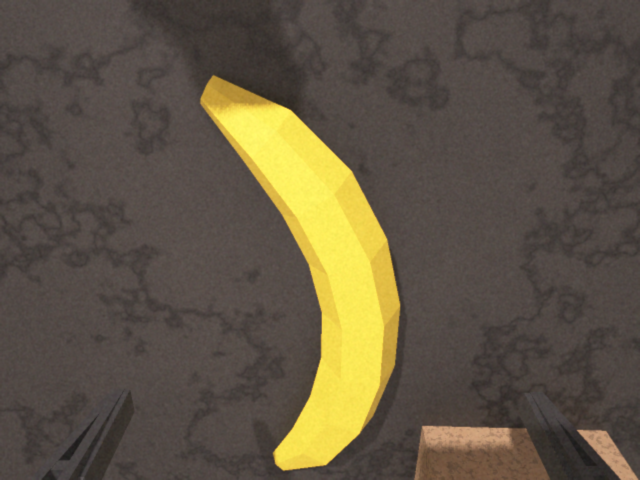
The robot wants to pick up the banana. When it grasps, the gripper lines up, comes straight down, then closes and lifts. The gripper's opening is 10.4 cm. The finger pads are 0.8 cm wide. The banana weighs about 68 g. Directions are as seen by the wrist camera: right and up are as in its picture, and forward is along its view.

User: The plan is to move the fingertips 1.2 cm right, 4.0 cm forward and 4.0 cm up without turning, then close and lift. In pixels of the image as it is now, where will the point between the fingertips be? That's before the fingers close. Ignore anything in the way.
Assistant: [359, 250]

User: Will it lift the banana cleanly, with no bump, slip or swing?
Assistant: Yes
